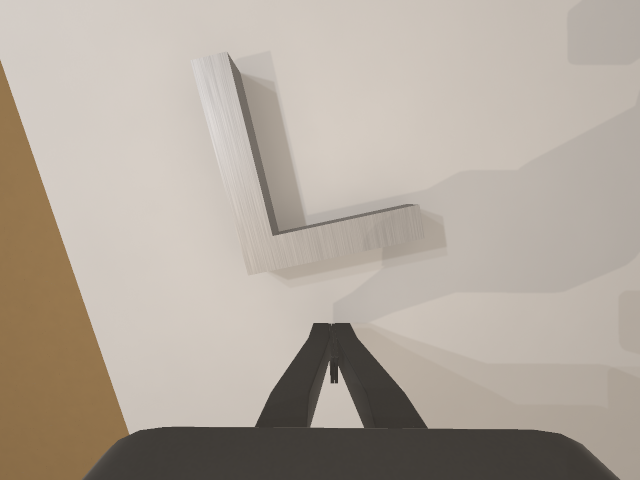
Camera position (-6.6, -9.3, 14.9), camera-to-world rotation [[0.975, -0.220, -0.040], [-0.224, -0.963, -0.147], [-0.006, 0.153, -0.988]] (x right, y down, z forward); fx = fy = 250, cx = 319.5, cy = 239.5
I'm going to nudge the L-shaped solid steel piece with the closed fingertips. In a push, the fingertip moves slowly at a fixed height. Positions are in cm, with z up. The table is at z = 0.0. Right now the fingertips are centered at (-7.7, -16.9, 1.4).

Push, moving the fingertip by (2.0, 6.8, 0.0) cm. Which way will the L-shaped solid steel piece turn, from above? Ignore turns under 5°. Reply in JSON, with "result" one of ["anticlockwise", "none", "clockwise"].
{"result": "anticlockwise"}

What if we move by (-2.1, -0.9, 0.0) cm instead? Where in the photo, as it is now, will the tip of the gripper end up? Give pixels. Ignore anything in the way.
(300, 354)

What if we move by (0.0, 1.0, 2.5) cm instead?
(329, 342)
